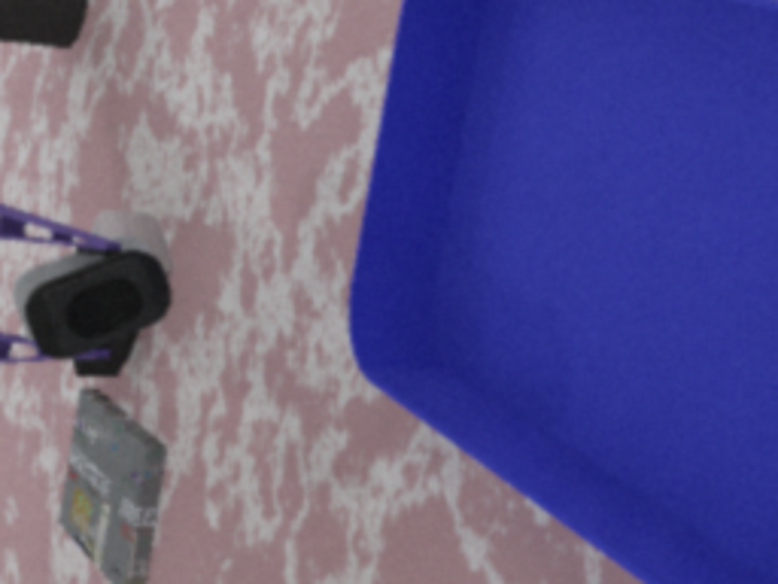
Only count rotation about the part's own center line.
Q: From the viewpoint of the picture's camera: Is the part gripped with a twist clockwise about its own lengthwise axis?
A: No
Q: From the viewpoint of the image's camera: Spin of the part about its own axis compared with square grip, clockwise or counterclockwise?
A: Counterclockwise
